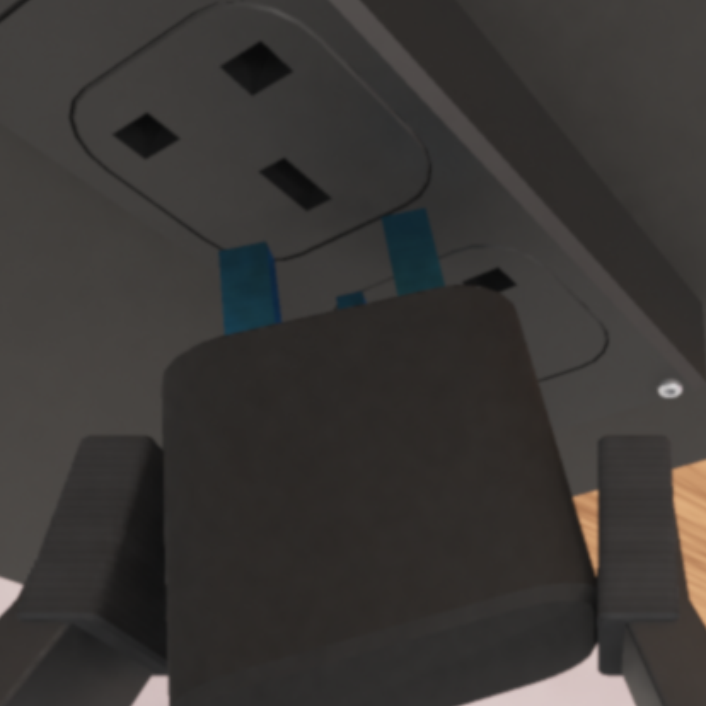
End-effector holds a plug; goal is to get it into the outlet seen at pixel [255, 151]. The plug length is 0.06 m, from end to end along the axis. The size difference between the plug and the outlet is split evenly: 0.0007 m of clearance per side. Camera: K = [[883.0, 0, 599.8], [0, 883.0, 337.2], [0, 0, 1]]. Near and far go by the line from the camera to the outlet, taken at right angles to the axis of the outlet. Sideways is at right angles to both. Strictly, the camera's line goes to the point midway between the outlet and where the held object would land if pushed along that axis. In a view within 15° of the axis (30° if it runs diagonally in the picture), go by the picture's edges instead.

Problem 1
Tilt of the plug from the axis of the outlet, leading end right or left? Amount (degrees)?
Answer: left, 17 degrees
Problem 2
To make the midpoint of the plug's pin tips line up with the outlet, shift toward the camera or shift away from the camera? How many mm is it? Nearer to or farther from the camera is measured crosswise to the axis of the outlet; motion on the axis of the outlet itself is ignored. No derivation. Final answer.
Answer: toward, 10.5 mm
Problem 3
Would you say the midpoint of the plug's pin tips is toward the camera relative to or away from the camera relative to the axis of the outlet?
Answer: away
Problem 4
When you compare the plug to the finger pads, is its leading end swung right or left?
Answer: left
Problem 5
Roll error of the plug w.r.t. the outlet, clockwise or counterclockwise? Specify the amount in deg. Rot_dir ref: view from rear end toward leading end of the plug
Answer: clockwise, 31 degrees
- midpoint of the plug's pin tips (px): (343, 277)
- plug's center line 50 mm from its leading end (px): (397, 597)
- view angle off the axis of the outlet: 46 degrees
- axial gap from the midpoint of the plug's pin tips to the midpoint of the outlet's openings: 8.8 mm
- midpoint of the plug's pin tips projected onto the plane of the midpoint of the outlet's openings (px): (354, 233)
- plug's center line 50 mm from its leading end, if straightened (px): (260, 609)
